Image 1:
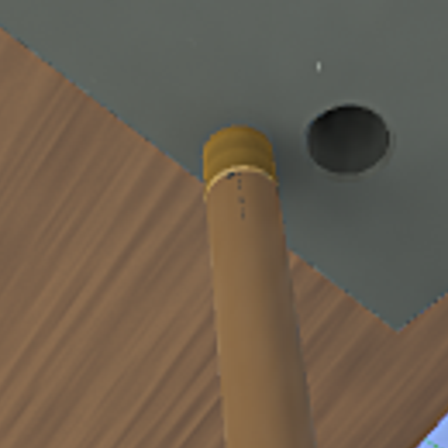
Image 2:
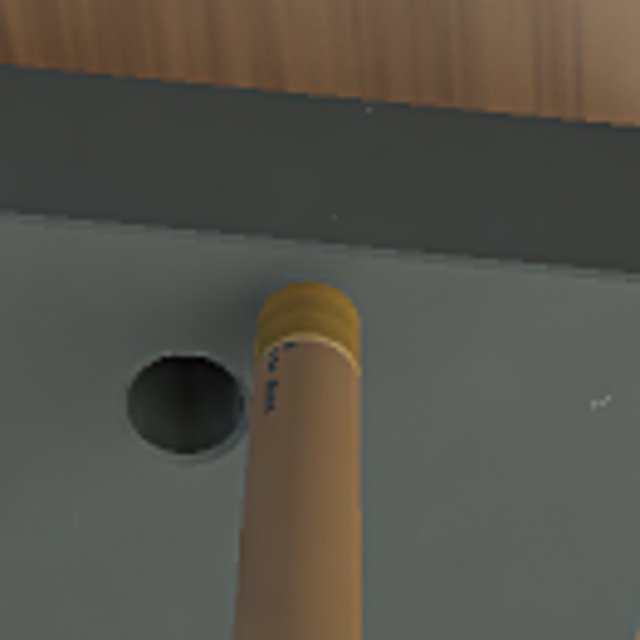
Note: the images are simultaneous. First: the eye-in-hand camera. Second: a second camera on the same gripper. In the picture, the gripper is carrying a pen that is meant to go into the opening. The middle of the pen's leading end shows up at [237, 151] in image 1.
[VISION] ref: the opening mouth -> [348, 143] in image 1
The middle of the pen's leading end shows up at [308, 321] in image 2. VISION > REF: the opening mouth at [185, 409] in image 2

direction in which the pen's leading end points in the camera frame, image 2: [0.10, -0.55, 0.83]
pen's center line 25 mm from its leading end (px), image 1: [250, 264]
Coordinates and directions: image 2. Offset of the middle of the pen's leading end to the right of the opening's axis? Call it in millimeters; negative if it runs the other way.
+12
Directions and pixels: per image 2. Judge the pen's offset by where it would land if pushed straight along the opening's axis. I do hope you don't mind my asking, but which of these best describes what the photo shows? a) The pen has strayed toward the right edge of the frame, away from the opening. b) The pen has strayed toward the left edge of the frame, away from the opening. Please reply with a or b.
a
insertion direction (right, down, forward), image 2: [0.04, -0.53, 0.85]
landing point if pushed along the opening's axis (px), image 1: [237, 149]
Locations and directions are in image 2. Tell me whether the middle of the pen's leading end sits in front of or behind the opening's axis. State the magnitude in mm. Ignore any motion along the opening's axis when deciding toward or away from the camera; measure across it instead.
10 mm in front
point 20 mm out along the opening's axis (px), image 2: [182, 524]
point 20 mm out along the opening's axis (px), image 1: [358, 230]
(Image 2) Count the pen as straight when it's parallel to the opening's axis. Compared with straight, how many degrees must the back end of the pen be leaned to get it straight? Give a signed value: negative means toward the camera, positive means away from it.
-1.5°
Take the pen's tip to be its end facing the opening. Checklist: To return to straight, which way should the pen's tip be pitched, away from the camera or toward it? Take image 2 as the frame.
The tip should be pitched 1.5° away from the camera.
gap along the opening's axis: 0 mm
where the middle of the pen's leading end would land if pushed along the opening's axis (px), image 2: [308, 319]
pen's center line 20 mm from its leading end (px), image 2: [303, 437]
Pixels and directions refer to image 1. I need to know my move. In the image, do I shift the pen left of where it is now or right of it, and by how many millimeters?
Right of it, 16 mm
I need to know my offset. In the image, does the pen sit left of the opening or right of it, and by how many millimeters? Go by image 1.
Left of it, 16 mm
